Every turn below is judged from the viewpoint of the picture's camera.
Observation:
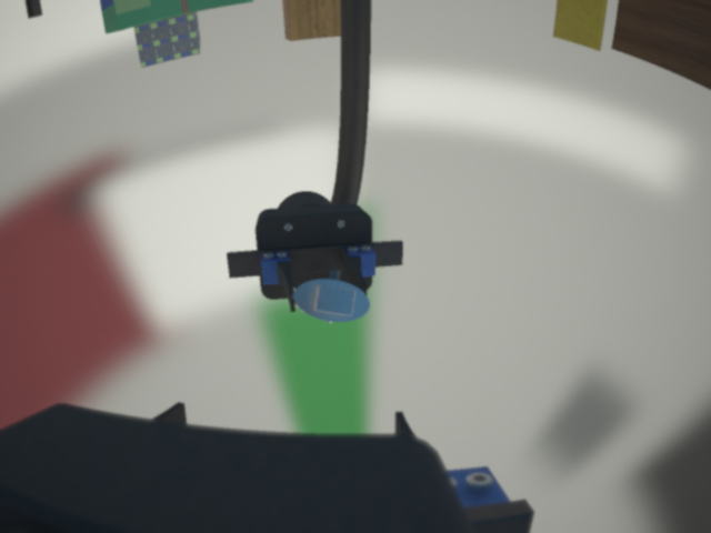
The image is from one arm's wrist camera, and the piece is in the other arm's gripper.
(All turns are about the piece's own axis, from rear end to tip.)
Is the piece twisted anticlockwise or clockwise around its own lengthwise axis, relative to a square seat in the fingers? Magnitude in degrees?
clockwise, 14°
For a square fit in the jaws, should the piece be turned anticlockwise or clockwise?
anticlockwise
